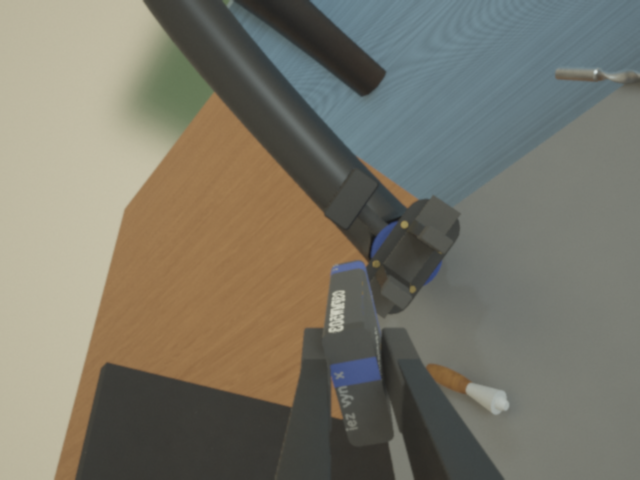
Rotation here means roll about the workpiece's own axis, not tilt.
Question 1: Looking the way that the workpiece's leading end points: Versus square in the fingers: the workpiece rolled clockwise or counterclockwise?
counterclockwise

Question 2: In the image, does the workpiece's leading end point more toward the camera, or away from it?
away

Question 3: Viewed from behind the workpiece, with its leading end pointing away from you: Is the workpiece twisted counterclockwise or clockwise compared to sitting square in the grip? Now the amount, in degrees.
14° counterclockwise

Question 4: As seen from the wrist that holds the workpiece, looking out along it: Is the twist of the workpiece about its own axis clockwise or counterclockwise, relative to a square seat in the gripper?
counterclockwise
